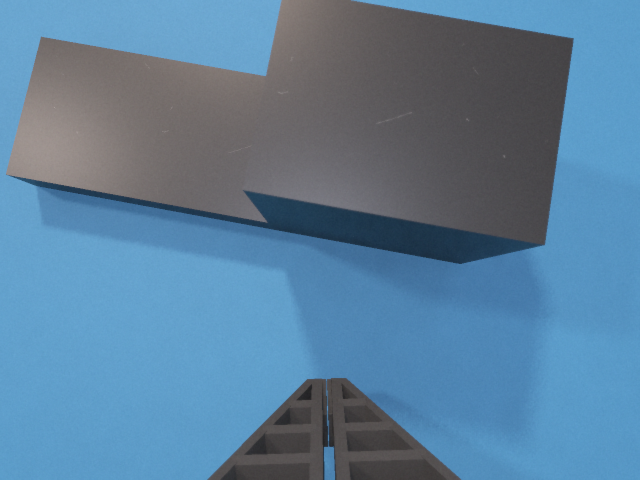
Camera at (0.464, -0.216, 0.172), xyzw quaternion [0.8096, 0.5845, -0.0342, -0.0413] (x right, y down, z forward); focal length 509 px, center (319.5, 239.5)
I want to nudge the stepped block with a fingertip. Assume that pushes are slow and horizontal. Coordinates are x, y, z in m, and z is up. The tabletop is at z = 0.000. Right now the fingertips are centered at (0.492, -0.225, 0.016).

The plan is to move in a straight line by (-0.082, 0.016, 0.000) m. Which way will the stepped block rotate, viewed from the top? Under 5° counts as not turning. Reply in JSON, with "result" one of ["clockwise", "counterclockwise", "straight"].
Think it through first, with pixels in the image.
The push goes from (327, 394) to (294, 126).
In the image, it goes mostly up.
The center of mass is at (325, 149). Projected to the push's height, it's at (325, 159).
The push's line passes left of the center of mass.
Pushing up, left of the center of mass, turns it clockwise.
Answer: {"result": "clockwise"}

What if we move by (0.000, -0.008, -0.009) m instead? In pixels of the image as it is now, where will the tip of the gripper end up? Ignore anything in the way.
(303, 396)
